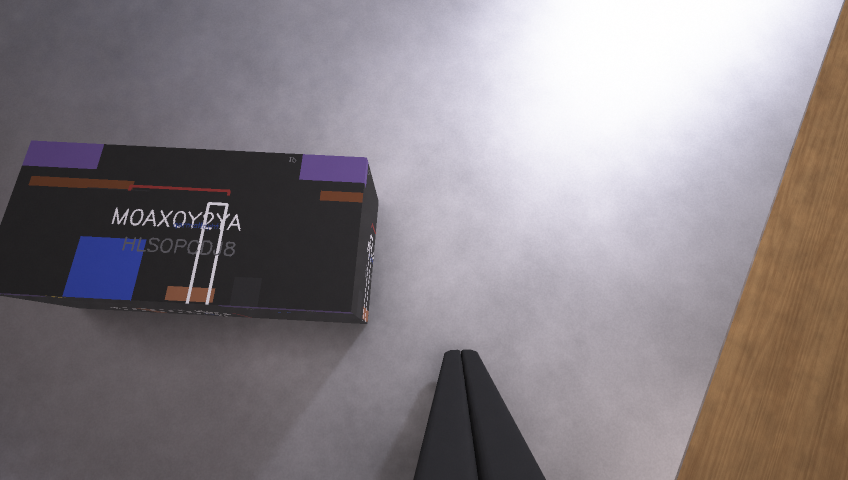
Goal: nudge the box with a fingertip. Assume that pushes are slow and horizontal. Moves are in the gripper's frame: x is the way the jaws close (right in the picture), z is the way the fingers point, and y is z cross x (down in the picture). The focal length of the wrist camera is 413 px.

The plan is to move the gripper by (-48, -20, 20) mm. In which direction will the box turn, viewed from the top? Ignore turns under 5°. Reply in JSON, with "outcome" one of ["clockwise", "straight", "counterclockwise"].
{"outcome": "straight"}
